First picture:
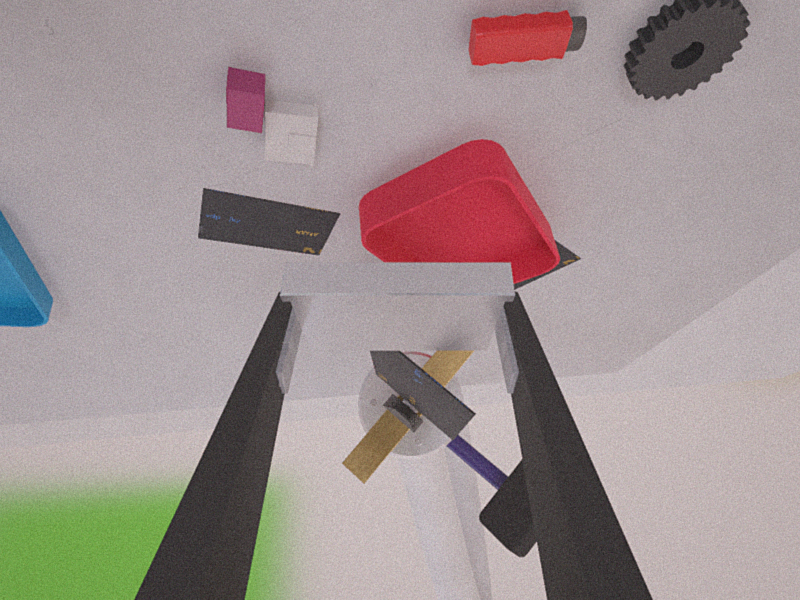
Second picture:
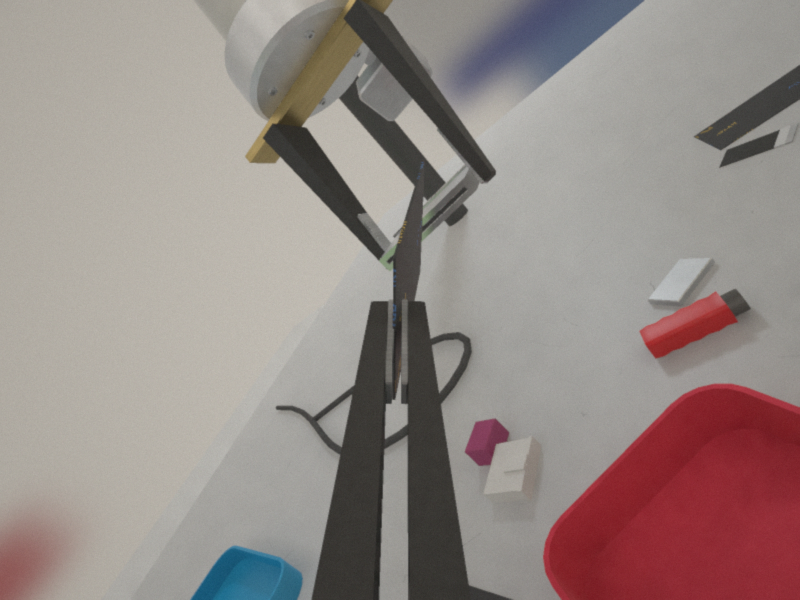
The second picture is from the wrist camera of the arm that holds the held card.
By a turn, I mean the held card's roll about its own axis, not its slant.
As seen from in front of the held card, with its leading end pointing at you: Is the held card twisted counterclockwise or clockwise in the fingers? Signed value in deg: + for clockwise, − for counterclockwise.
0

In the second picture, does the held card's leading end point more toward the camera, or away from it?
Away
